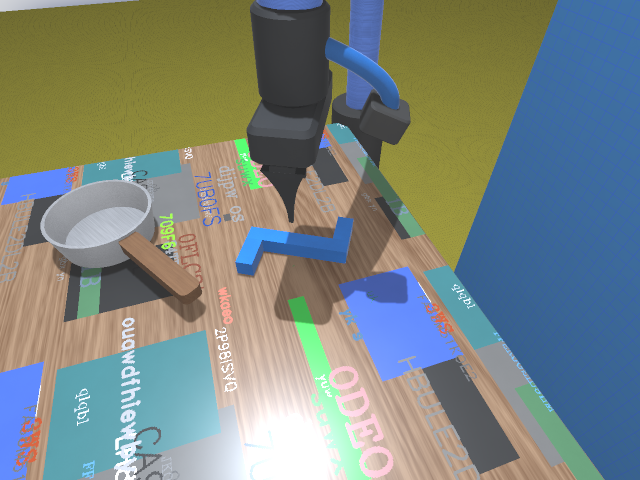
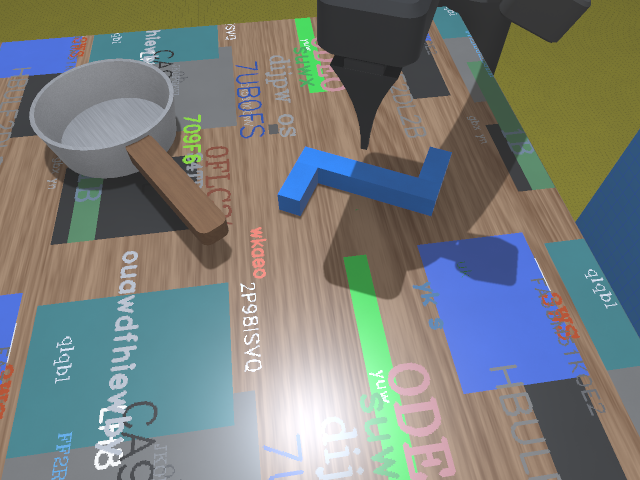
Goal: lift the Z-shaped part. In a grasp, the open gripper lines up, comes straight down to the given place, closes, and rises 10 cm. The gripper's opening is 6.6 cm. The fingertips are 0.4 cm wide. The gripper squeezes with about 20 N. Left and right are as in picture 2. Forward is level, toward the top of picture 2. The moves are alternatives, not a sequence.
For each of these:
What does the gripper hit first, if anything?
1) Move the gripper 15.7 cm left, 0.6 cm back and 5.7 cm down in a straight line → The pan
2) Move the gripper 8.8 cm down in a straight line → The table
